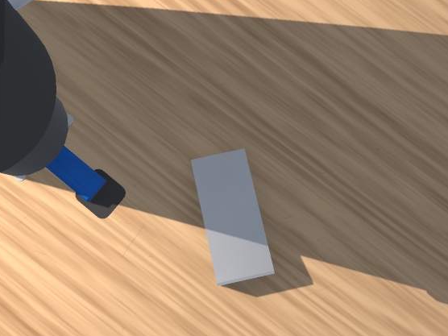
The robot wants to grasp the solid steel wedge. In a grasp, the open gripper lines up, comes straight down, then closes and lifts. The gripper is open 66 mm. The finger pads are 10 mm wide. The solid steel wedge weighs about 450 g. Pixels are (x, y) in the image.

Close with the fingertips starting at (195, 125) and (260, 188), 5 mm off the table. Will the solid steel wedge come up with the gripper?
No.
